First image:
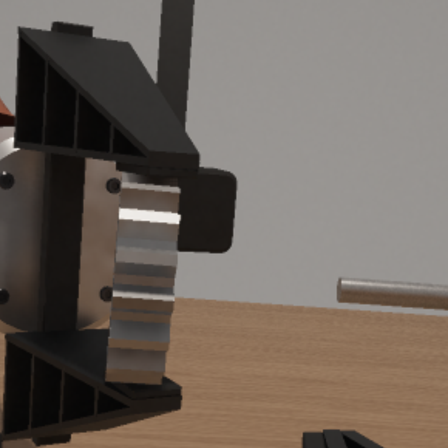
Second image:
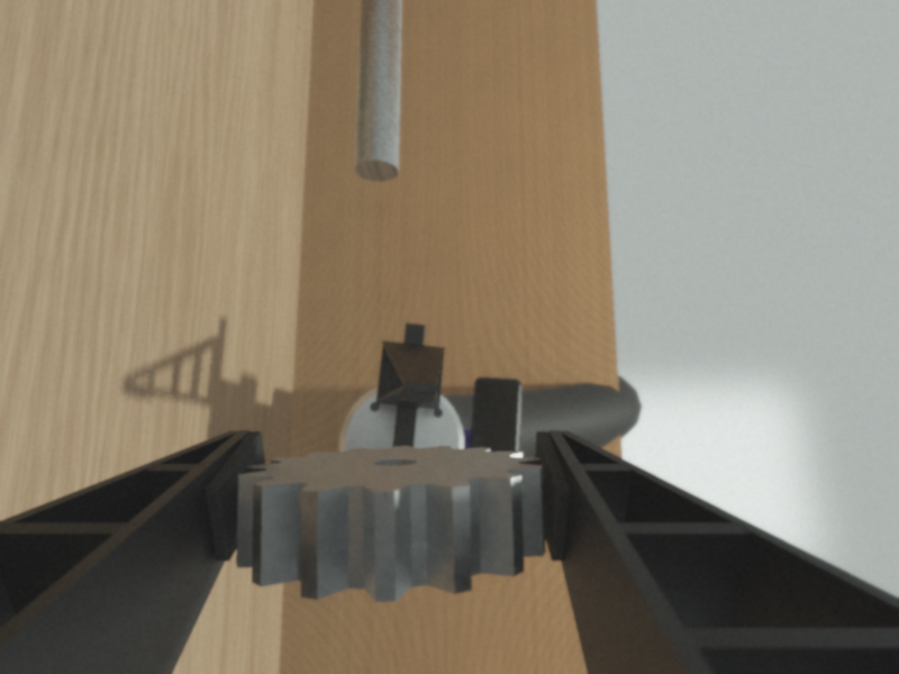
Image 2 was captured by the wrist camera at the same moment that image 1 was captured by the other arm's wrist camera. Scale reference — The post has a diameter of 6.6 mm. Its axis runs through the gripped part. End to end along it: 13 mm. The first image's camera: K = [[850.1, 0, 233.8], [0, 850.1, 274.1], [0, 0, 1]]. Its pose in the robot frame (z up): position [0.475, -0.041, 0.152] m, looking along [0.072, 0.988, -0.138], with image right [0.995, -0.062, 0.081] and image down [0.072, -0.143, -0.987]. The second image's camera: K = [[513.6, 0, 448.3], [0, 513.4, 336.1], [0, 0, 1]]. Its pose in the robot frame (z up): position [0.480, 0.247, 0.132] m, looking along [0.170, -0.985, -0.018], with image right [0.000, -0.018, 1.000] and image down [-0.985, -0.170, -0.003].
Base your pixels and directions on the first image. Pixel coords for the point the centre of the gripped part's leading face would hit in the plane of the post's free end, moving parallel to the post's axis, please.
(351, 294)

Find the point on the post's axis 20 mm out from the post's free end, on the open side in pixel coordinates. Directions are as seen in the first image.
(262, 284)

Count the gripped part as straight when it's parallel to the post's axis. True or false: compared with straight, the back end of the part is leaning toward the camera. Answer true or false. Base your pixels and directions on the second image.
false

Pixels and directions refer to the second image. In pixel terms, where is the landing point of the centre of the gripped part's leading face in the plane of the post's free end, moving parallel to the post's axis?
(400, 216)

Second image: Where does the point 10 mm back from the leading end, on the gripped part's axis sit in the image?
(396, 523)

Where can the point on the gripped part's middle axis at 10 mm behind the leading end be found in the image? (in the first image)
(125, 277)

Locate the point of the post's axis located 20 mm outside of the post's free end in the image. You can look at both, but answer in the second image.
(373, 298)

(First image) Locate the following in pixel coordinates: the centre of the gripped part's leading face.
(167, 280)

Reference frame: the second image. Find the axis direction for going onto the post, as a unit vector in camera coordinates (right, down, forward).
[0.00, -0.98, 0.18]

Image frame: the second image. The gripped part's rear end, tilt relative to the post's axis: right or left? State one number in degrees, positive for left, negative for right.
-2

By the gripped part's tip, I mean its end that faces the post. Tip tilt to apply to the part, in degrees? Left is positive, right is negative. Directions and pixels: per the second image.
-2°

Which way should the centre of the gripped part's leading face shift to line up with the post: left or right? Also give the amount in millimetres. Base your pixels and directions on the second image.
Left, 4.0 mm

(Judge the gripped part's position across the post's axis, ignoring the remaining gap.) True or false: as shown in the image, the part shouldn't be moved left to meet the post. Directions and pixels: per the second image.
False

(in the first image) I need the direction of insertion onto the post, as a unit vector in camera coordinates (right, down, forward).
[1.00, 0.07, 0.06]

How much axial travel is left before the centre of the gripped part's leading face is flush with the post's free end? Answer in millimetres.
44.1 mm

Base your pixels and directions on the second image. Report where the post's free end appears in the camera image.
(376, 171)

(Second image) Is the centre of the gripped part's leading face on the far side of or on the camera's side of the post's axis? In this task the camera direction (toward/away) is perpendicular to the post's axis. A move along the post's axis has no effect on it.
Far side

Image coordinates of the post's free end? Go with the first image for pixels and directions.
(339, 289)

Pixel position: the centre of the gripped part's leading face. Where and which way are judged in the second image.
(395, 462)
